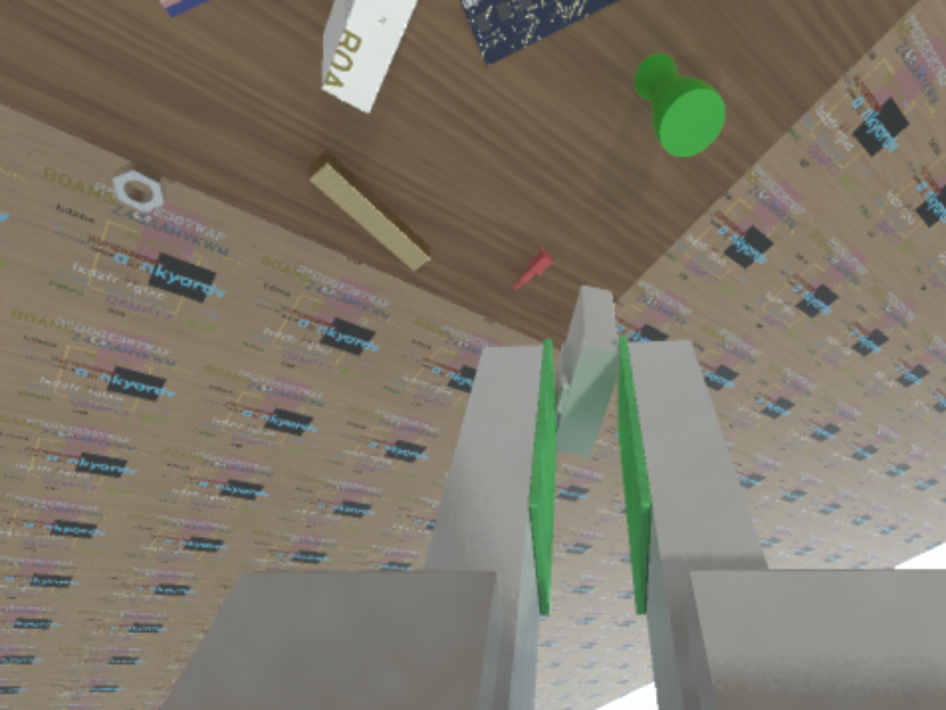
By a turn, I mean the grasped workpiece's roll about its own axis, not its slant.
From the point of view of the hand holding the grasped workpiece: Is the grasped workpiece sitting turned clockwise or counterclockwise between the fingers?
clockwise
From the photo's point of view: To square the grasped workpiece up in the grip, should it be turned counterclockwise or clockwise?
counterclockwise
